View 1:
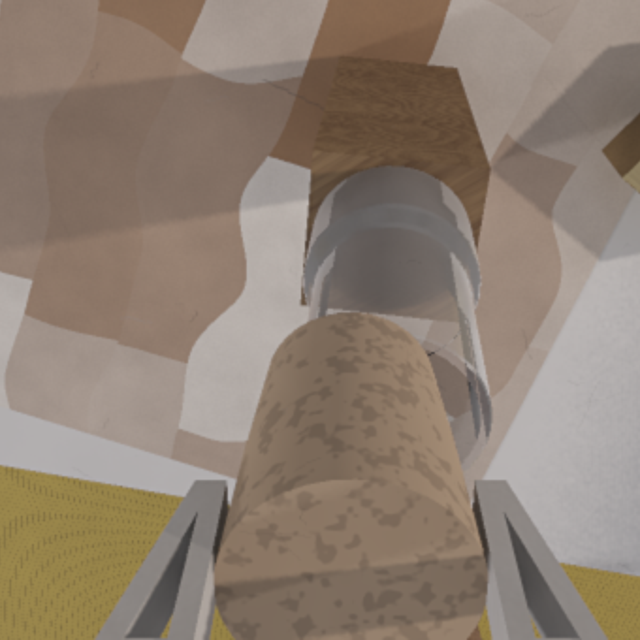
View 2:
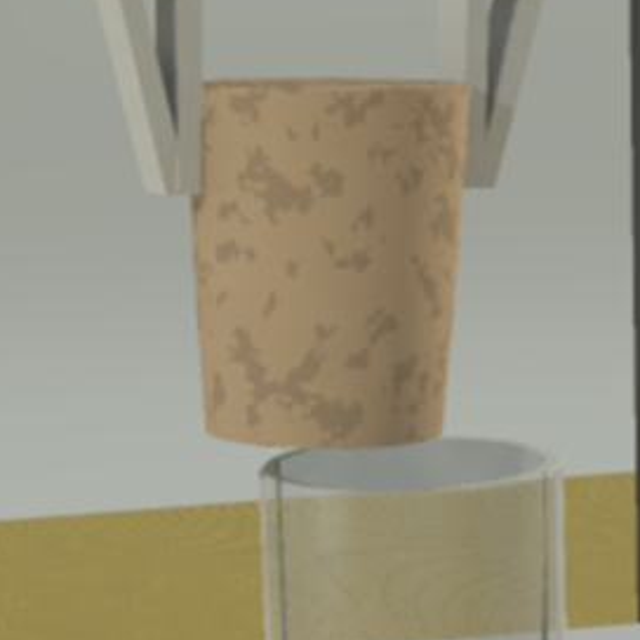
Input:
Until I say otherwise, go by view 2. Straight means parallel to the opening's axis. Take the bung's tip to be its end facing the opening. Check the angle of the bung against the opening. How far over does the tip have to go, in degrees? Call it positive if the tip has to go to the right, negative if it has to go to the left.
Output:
+3°
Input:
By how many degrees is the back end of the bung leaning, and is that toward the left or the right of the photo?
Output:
3°, toward the right.
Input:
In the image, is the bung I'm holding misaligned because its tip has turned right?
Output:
No
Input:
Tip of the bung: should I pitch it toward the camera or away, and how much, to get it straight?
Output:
Away, 2°
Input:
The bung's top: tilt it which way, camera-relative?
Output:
Toward the camera.
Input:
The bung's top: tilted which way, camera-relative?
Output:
Away from the camera.
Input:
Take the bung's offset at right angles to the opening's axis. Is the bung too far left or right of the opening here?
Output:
left
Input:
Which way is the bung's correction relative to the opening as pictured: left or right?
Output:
Right
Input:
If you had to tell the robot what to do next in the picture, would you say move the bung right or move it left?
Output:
I'd say move it right.
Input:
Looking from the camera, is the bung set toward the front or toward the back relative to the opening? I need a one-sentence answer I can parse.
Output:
It is set toward the back.
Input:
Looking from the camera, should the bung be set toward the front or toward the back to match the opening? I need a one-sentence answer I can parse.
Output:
It should be set toward the front.
